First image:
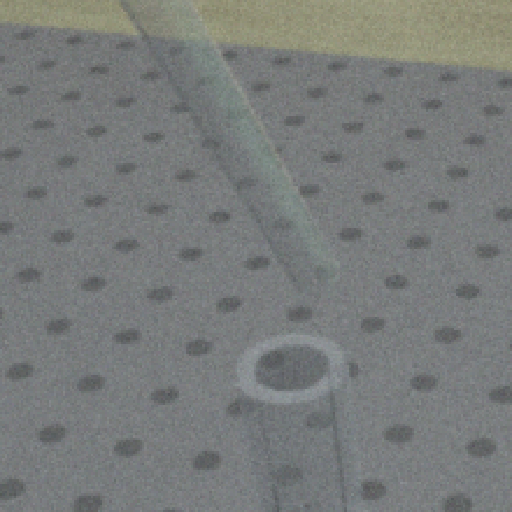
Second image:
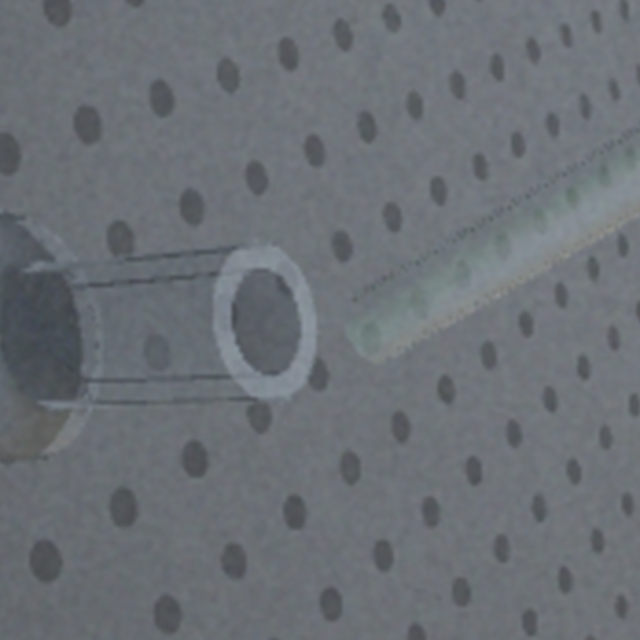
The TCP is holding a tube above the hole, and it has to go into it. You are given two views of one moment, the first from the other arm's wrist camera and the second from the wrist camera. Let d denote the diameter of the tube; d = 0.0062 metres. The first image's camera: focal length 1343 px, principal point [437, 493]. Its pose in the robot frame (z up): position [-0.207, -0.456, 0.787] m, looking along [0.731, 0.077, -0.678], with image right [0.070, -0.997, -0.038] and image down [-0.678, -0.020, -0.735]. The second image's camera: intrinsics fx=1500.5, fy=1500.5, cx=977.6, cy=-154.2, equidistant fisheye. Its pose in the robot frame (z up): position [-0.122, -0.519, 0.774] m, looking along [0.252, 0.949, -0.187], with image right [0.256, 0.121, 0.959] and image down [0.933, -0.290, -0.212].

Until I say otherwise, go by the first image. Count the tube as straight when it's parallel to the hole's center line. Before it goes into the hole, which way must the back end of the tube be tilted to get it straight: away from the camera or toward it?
The back end must be tilted 13° away from the camera.
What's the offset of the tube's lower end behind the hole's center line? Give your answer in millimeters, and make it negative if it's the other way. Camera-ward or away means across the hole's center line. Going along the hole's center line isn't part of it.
-2
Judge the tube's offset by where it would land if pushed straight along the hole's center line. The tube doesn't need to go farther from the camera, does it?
Yes, it does.
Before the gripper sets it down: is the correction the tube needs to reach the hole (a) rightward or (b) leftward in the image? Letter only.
b
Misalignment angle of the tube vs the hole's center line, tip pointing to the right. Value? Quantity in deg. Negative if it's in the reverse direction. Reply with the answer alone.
+17
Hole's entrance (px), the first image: [291, 367]
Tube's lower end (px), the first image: [316, 276]
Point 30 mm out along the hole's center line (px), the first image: [262, 163]
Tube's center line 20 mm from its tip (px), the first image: [250, 162]
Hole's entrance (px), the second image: [267, 322]
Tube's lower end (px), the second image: [365, 330]
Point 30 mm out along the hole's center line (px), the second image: [538, 296]
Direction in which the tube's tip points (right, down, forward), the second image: [-0.85, 0.52, 0.01]
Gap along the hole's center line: 15 mm
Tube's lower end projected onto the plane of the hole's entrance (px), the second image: [233, 340]
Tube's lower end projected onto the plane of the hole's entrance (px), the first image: [328, 374]
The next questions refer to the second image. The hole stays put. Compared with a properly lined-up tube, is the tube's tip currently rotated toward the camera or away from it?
The tip is rotated 4° toward the camera.
